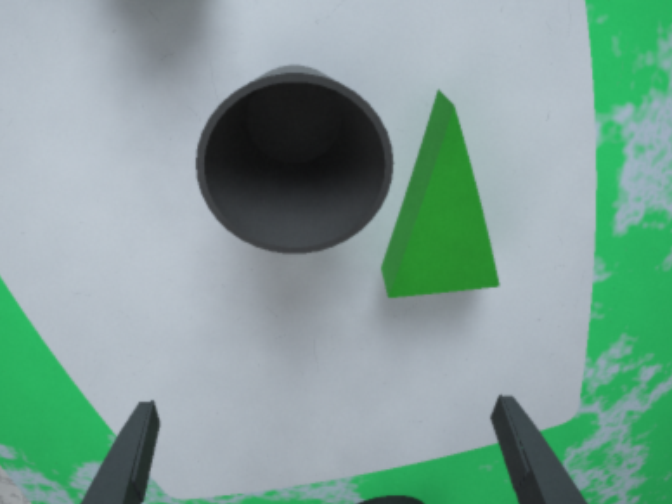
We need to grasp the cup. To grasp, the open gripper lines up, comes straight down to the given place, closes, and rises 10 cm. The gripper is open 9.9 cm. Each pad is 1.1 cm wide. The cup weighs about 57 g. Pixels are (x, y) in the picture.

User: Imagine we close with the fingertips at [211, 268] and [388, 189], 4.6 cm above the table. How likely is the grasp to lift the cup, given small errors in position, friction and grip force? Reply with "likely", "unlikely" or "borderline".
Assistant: unlikely
